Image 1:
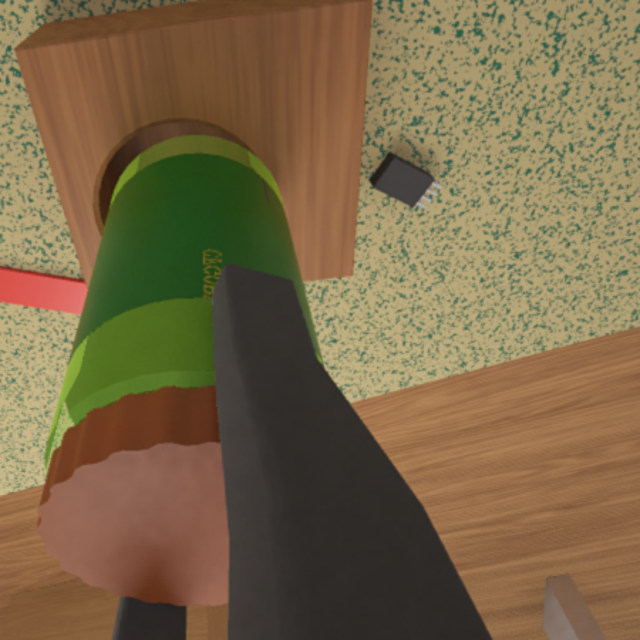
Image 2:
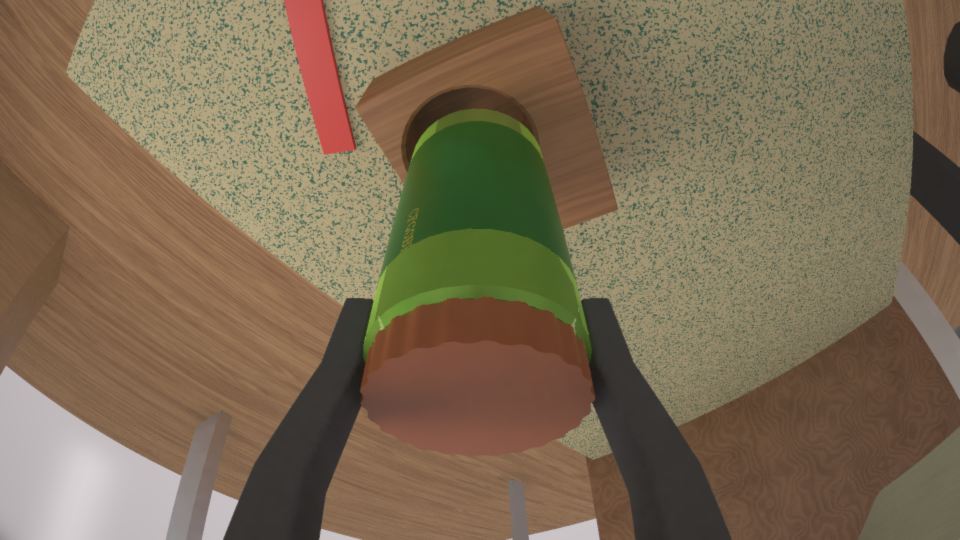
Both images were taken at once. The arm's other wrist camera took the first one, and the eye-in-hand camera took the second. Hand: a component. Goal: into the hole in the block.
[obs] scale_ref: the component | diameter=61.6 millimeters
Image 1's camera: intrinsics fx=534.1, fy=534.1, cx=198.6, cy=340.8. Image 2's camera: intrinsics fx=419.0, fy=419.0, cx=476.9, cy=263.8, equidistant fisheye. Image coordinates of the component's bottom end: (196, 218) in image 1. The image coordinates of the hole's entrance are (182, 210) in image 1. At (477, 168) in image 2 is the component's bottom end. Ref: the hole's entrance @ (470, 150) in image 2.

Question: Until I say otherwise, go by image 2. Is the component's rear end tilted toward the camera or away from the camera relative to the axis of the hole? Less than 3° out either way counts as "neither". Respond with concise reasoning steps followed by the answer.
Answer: Leading end at (477, 168)
50 mm back along its center line: (477, 232)
If it were straight, that would be at (482, 233)
The difference has a component of 1.1 px toward the camera
At about 2.13 px/mm, that's 1.1 / 2.13 = 0.5 mm
Its rear end leans asin(0.5 / 50) = 1° that way, so its leading end points away from the camera
=> neither
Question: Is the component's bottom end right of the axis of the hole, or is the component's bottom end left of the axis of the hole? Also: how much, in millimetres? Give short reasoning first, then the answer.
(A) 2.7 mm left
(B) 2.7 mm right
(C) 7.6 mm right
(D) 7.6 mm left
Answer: Leading end at (477, 168), hole at (470, 150)
Gap along the axis ≈ 9.7 mm
Pushed straight in, it lands at (476, 159)
Its miss has a component of 5.5 px right
Scale that way ≈ 2.06 px/mm
Offset = 5.5 / 2.06 = 2.7 mm
=> B
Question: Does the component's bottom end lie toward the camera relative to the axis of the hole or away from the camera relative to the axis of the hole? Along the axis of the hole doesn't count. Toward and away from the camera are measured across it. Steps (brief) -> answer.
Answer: Image 2: leading end at (477, 168), hole at (470, 150)
Image 1: leading end at (196, 218), hole at (182, 210)
Let g be the gap along the axis, d the offset away from image 2's camera, and s the offset to the right in image 2
s ≈ 2.7 mm
In image 2 it looks 8.6 mm out along the axis: 0.44 g + 0.9 d - 0.01 s = 8.6
In image 1 it looks 5.3 mm across the axis (right is positive): 0.98 d + 0.21 s = 5.3
Solving: g = 9.7 mm, d = 4.8 mm
=> Away
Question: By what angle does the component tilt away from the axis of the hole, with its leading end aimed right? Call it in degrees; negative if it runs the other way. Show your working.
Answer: Leading end at (477, 168)
50 mm back along its center line: (477, 232)
If it were straight, that would be at (482, 233)
The difference has a component of 5.2 px left
At about 2.69 px/mm, that's 5.2 / 2.69 = 1.9 mm
Its rear end leans asin(1.9 / 50) = 2° that way, so its leading end points right
=> +2
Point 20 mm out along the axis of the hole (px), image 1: (182, 235)
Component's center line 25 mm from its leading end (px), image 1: (196, 255)
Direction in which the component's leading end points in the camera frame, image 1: [0.00, -0.66, 0.75]
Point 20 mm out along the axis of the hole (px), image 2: (471, 170)
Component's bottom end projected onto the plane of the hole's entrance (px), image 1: (196, 206)
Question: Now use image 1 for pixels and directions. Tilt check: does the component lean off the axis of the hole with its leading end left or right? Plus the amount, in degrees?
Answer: Right, 1°
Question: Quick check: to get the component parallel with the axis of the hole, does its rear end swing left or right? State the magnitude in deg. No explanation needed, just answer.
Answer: Right, 1°
